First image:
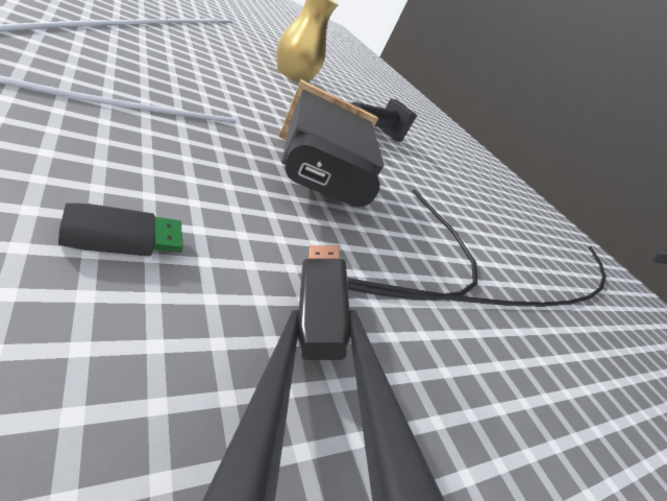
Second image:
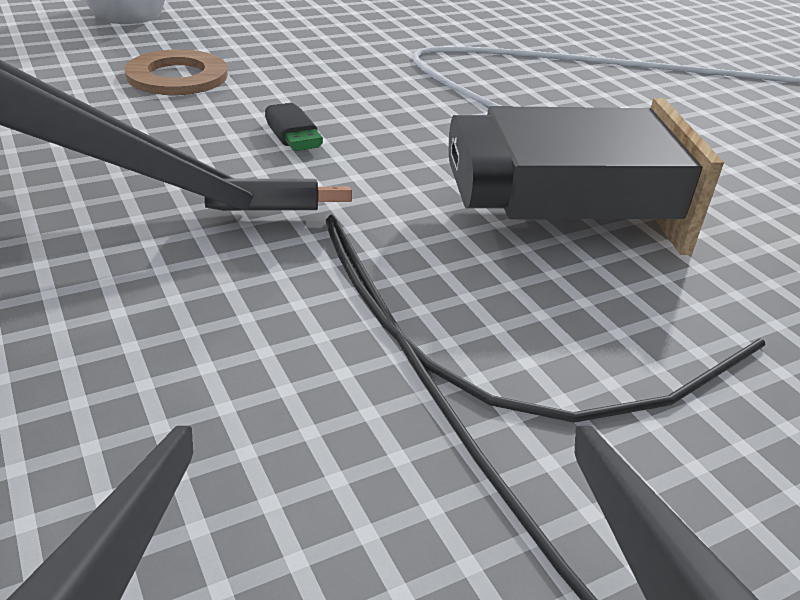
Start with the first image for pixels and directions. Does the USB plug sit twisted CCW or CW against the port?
It sits twisted 25° CCW.

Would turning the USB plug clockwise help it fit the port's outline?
Yes.

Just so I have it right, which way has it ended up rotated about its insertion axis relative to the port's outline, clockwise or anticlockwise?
Anticlockwise

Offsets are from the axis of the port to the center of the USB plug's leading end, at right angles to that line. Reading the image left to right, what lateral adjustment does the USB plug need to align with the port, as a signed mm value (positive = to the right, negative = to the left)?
-5.0 mm

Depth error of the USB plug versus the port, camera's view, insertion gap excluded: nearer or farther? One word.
farther

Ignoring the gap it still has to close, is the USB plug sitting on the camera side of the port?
No

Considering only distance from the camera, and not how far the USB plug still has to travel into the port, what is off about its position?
It is too far from the camera
